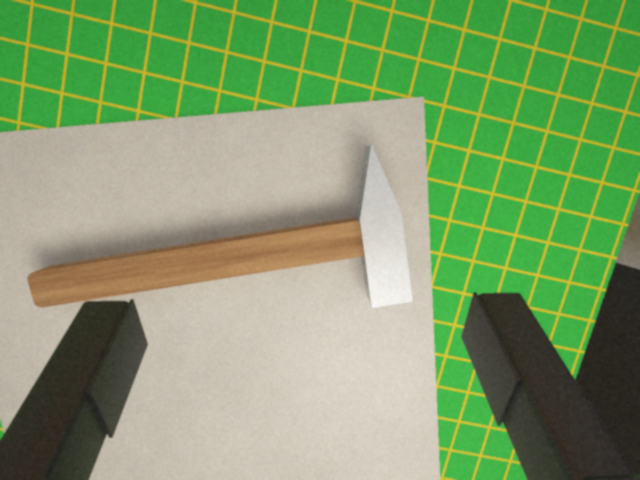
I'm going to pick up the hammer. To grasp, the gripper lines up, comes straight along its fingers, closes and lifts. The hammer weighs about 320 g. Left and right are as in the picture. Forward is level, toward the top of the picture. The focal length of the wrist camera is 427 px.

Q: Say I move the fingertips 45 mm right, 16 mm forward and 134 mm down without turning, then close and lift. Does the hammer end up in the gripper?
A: Yes
